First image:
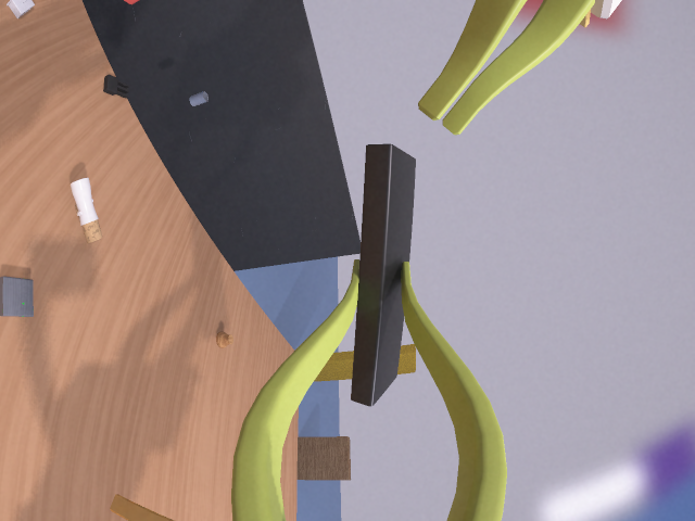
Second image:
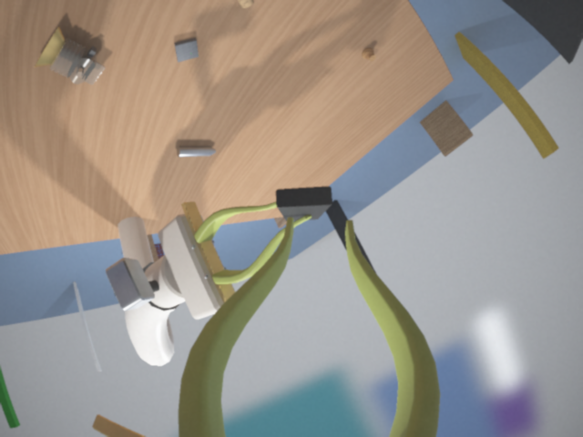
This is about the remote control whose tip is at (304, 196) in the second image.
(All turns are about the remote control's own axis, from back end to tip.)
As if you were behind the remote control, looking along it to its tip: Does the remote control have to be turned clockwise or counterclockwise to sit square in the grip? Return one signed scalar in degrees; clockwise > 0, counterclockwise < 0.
+22

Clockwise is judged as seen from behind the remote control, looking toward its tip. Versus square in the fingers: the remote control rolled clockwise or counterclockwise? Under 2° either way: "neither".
counterclockwise

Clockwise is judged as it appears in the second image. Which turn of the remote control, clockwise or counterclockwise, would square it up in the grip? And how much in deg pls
counterclockwise, 22°
